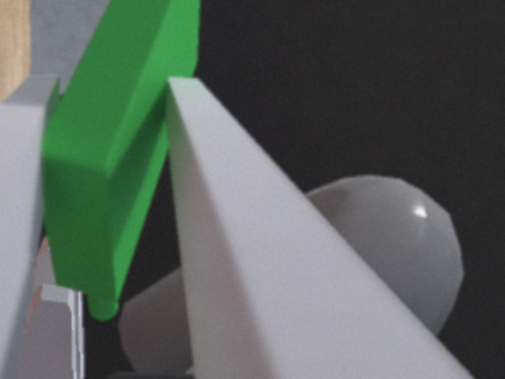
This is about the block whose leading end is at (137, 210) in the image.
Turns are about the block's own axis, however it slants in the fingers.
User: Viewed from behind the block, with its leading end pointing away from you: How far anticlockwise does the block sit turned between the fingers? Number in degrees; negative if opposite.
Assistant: -17
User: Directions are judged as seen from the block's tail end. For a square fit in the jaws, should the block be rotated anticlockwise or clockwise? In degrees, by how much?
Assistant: anticlockwise, 17°
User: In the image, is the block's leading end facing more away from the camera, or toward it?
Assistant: away
